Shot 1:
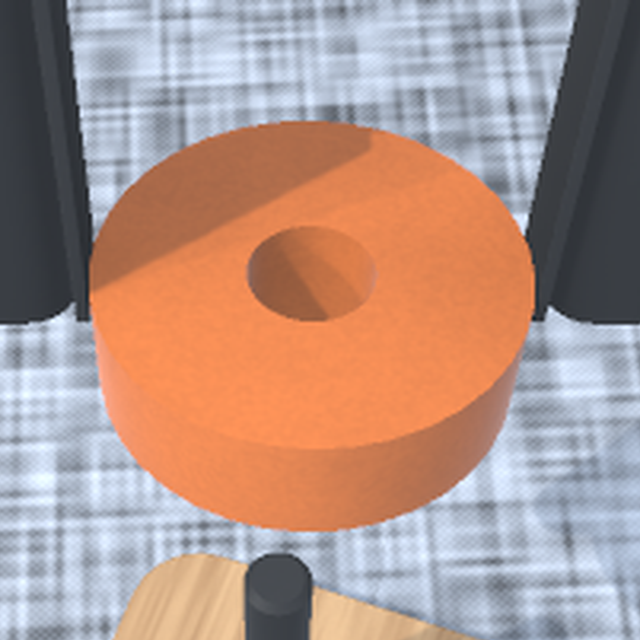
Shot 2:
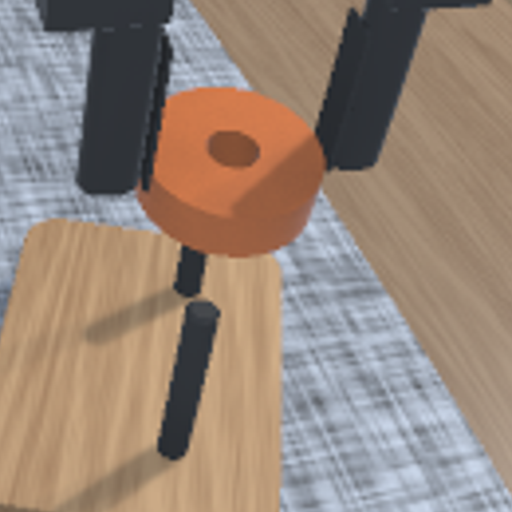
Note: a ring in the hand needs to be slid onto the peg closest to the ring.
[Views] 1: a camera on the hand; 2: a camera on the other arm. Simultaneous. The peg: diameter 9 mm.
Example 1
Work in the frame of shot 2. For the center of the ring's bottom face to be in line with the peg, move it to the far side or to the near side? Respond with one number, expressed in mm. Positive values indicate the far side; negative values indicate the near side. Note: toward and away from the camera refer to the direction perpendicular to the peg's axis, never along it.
3.9
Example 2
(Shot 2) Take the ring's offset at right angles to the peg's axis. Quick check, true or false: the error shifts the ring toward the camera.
True
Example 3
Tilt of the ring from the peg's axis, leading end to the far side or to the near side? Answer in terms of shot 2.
far side
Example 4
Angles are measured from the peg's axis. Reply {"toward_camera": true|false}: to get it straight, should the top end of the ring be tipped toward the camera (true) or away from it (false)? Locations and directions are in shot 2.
{"toward_camera": false}
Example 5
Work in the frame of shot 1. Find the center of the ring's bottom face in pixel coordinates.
(306, 366)
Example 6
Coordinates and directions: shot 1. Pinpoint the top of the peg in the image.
(278, 579)
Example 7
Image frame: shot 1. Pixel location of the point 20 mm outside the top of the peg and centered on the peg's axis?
(279, 498)
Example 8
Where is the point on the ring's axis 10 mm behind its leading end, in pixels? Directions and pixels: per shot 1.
(310, 290)
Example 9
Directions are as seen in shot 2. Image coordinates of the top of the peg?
(203, 308)
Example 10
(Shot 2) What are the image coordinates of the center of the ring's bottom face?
(223, 188)
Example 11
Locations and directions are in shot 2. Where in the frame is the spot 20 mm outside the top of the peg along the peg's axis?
(216, 247)
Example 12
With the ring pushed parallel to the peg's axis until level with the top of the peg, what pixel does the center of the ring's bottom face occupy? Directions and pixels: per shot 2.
(197, 318)
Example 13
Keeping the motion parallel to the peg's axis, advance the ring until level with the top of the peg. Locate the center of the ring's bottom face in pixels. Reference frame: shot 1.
(298, 557)
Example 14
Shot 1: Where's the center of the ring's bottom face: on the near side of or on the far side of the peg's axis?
far side
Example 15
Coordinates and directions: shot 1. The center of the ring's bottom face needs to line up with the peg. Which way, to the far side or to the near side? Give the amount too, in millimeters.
near side, 3.2 mm
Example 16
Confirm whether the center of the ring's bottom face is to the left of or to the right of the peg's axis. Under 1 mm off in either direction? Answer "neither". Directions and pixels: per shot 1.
right
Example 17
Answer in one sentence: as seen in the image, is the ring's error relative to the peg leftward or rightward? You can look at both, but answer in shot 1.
Its error is rightward.
